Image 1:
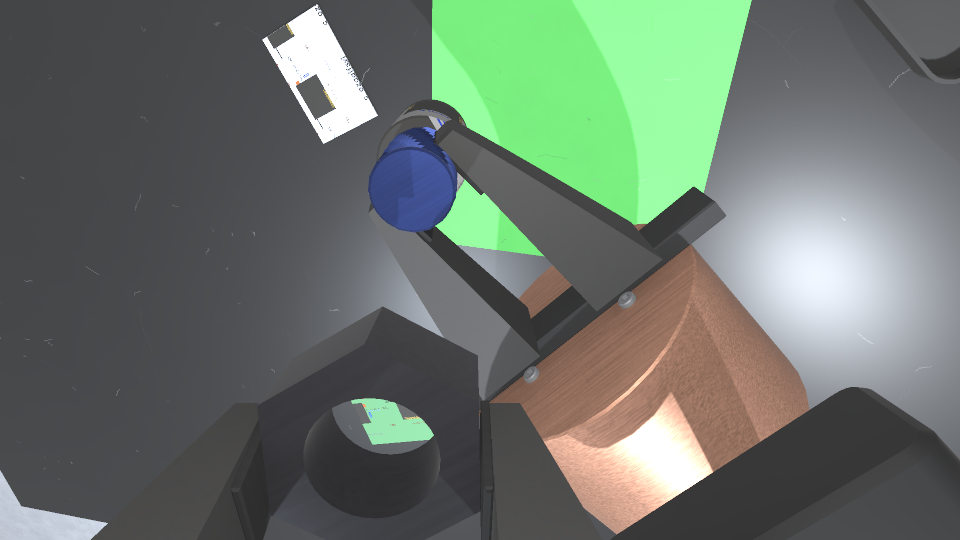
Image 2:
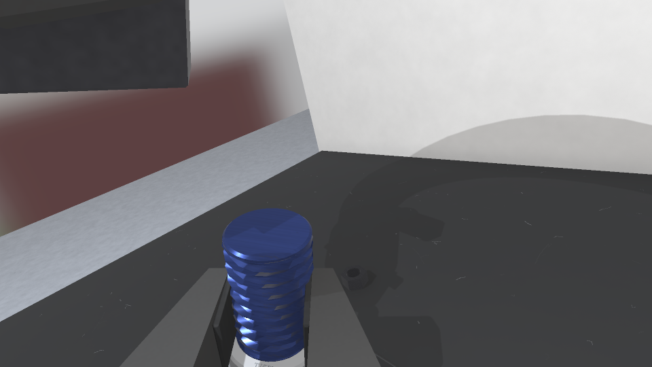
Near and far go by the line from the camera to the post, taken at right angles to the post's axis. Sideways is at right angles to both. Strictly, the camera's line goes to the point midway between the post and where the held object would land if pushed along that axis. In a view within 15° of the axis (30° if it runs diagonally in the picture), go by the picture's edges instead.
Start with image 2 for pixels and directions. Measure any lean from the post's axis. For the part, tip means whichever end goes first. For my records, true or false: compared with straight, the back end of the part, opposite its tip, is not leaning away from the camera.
False
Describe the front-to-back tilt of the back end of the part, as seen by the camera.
Leaning away from the camera
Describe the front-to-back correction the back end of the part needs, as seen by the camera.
Leaning toward the camera
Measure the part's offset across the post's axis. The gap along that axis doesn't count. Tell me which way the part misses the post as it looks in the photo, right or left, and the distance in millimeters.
Left, 27 millimeters
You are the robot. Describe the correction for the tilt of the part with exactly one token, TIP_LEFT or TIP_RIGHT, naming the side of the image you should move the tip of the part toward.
TIP_RIGHT
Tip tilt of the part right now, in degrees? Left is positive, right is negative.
+6.9°
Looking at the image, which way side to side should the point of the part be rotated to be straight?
Right
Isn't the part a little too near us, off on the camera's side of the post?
Yes
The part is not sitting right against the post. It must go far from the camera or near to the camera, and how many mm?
Far from the camera, by 10 mm.
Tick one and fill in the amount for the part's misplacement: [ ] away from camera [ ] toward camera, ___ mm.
Toward camera, 10 mm
